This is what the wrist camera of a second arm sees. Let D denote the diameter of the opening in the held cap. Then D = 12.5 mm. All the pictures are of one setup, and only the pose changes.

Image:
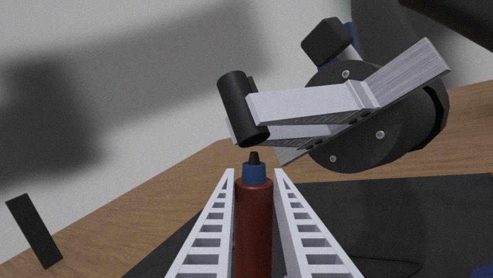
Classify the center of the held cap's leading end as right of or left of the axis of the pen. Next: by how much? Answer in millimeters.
0.3 mm right
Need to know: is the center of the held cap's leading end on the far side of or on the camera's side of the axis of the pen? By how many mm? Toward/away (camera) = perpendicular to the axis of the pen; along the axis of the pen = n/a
0.3 mm to the camera's side
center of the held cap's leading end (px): (254, 140)
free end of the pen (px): (254, 152)

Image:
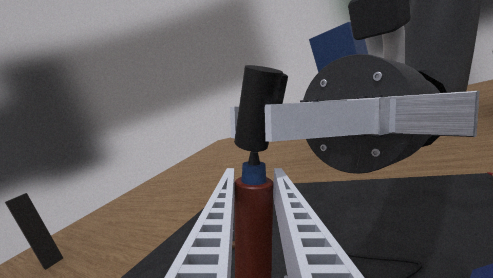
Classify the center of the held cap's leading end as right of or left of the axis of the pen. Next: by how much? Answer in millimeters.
1.4 mm left
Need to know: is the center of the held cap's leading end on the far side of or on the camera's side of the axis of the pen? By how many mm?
1.2 mm to the camera's side
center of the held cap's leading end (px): (251, 144)
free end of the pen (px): (254, 152)

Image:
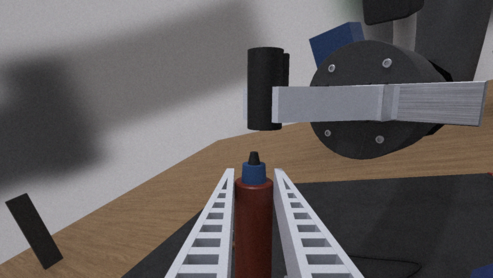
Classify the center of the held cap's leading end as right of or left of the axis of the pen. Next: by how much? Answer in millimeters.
4.4 mm right
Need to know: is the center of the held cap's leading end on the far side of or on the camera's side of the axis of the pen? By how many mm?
0.7 mm to the camera's side
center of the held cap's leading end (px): (264, 128)
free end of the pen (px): (254, 152)

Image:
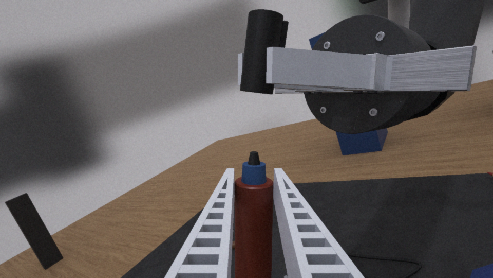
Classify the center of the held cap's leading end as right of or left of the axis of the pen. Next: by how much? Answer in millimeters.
0.7 mm right
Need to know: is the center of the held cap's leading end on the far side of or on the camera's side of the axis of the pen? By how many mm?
5.3 mm to the far side
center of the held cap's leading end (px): (256, 92)
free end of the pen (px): (254, 152)

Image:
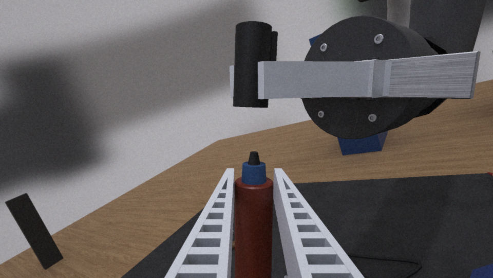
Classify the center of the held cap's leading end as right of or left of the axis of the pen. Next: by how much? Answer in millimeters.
1.7 mm left
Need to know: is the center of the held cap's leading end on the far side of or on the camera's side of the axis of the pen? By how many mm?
1.7 mm to the camera's side
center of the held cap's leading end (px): (250, 107)
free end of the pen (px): (254, 152)

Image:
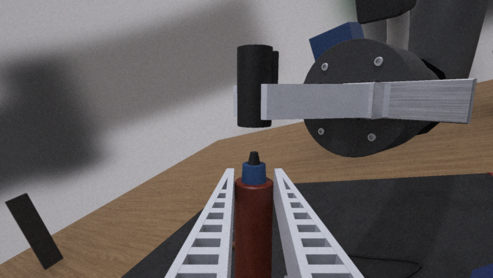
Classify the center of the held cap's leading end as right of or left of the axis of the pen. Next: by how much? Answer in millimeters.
0.0 mm
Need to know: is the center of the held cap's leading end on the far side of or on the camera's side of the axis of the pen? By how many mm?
0.0 mm
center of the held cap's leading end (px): (254, 125)
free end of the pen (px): (254, 152)

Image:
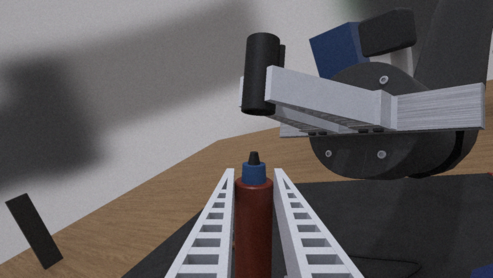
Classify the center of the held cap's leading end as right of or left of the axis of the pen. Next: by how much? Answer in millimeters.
1.6 mm right
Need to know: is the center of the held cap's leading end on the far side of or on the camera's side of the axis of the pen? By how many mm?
0.2 mm to the far side
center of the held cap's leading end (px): (258, 112)
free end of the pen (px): (254, 152)

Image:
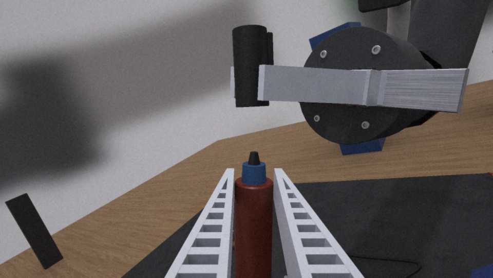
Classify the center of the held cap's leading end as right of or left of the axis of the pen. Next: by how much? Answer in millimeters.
0.9 mm left
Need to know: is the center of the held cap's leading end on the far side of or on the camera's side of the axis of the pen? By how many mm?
3.3 mm to the far side
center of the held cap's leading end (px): (252, 106)
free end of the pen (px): (254, 152)
